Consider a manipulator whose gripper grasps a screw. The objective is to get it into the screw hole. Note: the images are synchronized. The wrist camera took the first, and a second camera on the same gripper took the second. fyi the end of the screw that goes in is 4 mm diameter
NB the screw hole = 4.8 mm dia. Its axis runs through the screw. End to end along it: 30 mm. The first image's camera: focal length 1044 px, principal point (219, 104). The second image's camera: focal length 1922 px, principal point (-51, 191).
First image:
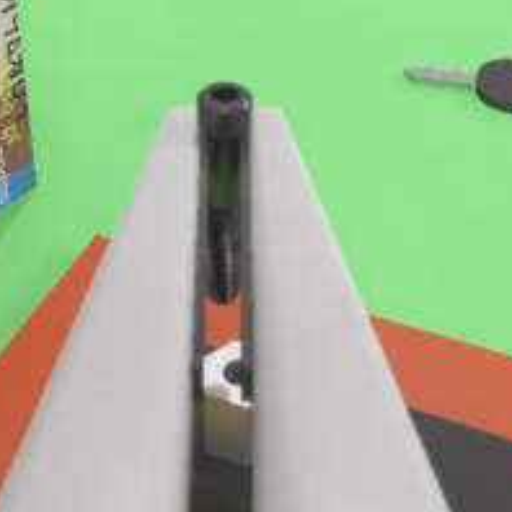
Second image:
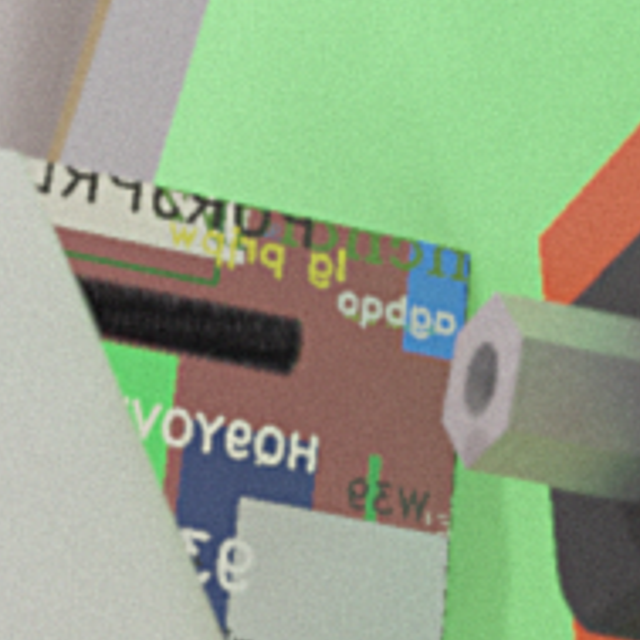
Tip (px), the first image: (223, 294)
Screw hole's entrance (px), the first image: (240, 372)
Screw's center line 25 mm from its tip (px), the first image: (224, 129)
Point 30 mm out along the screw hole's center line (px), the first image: (244, 187)
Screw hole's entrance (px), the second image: (480, 379)
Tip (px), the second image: (293, 347)
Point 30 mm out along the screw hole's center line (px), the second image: (11, 284)
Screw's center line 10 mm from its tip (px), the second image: (140, 317)
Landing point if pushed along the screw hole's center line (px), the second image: (457, 381)
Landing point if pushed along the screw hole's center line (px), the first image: (222, 356)
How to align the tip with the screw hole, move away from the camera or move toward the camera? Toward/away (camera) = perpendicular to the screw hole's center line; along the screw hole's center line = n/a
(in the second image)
Toward
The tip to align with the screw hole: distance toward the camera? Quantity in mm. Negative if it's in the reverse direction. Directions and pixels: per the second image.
+3.6
